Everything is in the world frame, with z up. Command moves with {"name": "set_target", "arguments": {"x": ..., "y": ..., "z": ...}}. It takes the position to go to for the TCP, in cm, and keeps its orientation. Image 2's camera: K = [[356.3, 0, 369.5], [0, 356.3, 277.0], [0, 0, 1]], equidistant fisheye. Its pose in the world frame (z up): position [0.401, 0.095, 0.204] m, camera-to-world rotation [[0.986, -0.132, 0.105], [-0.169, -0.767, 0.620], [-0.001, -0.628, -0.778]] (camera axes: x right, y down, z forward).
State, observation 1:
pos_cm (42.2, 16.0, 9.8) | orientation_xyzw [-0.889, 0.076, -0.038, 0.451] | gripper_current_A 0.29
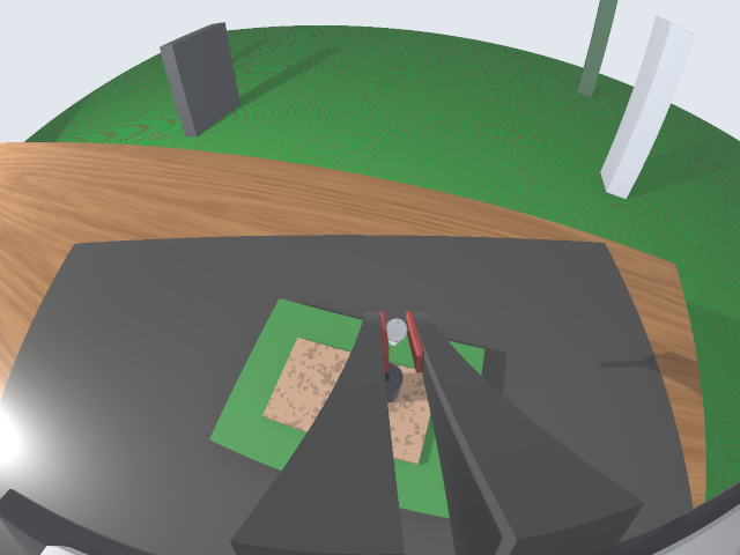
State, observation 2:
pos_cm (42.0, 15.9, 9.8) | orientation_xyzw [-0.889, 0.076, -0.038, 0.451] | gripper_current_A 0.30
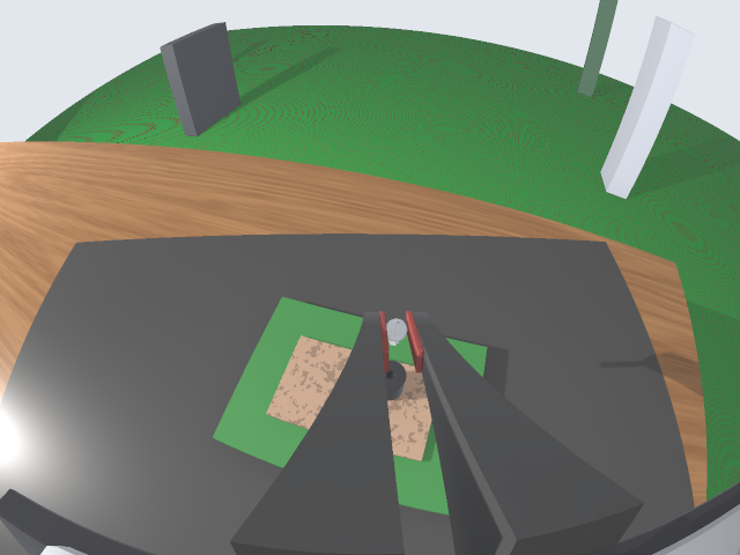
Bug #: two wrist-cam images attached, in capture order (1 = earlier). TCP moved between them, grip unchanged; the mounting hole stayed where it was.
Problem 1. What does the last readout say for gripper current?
0.30 A
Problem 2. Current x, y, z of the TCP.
(42.0, 15.9, 9.8)
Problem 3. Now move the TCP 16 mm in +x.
{"name": "set_target", "arguments": {"x": 43.6, "y": 15.9, "z": 9.8}}
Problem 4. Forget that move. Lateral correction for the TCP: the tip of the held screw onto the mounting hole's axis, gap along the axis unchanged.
{"name": "set_target", "arguments": {"x": 42.0, "y": 15.9, "z": 9.8}}
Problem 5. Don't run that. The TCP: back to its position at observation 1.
{"name": "set_target", "arguments": {"x": 42.2, "y": 16.0, "z": 9.8}}
